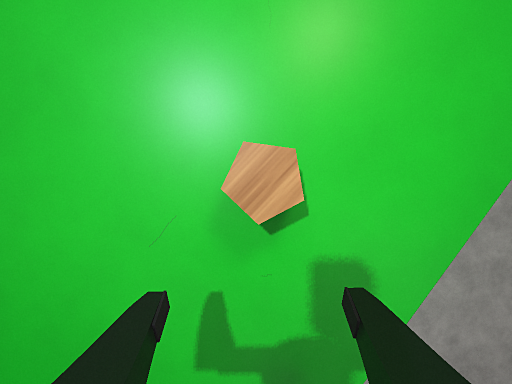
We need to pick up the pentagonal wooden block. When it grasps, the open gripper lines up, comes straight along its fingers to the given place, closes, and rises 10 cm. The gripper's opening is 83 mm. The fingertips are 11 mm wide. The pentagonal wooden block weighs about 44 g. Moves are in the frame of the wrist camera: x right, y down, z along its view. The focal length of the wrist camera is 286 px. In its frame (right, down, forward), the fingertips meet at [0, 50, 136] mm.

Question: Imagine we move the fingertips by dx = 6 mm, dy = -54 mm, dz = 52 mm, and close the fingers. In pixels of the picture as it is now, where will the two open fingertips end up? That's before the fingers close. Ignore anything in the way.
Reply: [202, 187] and [328, 185]

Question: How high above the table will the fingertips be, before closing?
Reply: 28 mm

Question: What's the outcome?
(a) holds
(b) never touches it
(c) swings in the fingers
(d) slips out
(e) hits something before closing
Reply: a
